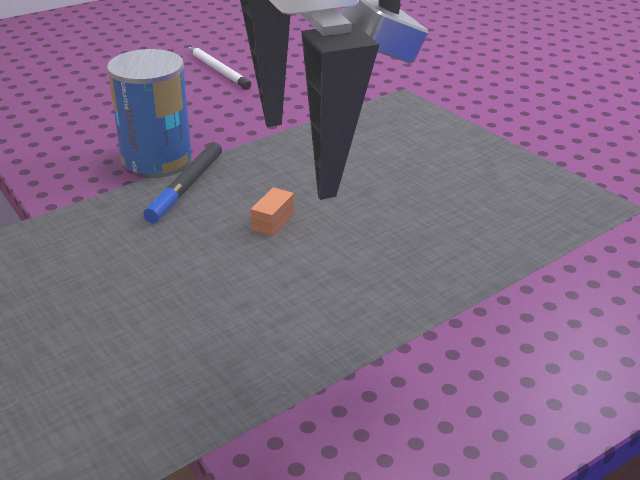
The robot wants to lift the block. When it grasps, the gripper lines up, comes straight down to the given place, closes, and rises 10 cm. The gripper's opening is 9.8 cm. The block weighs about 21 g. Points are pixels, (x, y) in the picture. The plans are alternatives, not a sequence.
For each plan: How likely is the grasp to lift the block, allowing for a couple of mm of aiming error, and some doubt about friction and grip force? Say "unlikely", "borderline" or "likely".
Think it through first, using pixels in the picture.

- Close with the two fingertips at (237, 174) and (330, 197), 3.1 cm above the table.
Way in: clear.
Between the pads: nothing. They close 0.7 cm short of it.
Answer: unlikely

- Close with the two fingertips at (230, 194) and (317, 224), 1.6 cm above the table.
Way in: clear.
The fingers overlap it by 0.8 cm from their tips.
Width at the pads: 2.3 cm
Once gripped, the pads press on it head-on.
Weight: about 21 g
Center of mass: (272, 211), 0.2 cm horizontally from the middle of where it's gripped
The pads can hold that.
Answer: likely

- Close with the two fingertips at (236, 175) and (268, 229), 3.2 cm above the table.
Way in: clear.
Between the pads: nothing. They close 0.9 cm short of it.
Answer: unlikely
